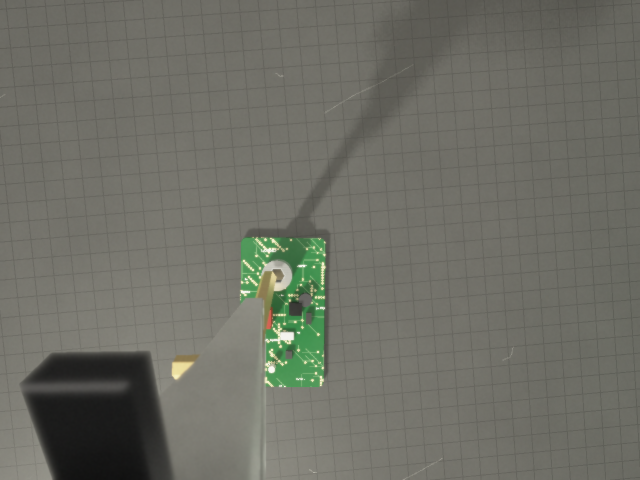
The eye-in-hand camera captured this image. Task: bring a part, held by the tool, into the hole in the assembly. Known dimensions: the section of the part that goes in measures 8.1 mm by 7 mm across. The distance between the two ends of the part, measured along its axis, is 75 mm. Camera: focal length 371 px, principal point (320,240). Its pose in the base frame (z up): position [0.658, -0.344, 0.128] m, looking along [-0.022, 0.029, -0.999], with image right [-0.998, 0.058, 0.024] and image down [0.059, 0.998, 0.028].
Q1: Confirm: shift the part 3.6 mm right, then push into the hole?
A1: No. Swing the part's tail end 19° up in the image, pivoting on its tip. Then make that move, and guide it straight in.

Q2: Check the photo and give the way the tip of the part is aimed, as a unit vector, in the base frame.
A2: [-0.02, -0.32, -0.95]

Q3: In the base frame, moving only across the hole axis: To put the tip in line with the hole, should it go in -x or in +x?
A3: -x

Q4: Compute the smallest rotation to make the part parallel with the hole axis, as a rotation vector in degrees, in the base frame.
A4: [19, -1, 0]

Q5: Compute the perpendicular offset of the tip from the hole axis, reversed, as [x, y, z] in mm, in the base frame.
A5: [-3.6, 0.4, 0.0]

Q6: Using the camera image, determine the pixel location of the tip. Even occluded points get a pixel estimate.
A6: (268,276)

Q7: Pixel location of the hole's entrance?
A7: (276,275)

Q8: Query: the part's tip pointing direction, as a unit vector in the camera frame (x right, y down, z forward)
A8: [-0.02, -0.35, 0.94]

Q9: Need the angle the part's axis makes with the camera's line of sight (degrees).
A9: 27

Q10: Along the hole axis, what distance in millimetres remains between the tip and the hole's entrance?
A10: Unclear when looking along the axis: roughly 0 to 13 mm. A look from the side would settle it.

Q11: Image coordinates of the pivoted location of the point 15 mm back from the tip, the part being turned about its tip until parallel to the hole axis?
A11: (265,280)

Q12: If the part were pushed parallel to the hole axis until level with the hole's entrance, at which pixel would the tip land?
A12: (270,275)
